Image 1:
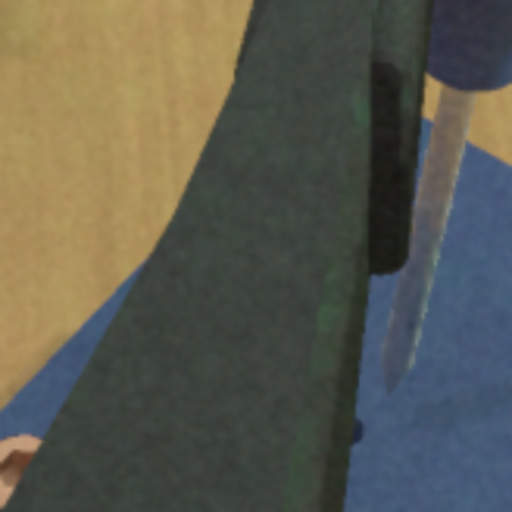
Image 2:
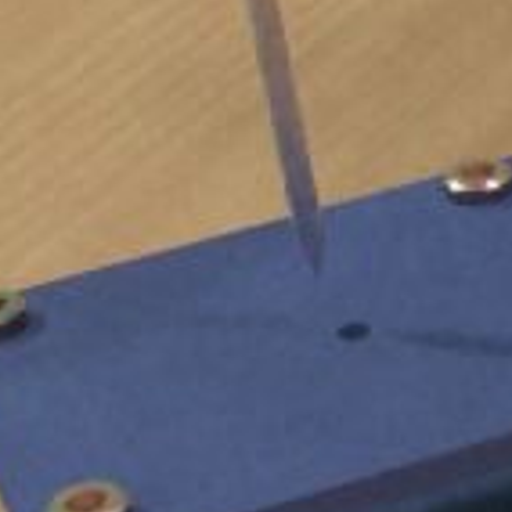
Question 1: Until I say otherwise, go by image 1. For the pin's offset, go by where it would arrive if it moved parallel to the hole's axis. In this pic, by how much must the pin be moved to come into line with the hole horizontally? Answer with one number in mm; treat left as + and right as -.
+2.8 mm
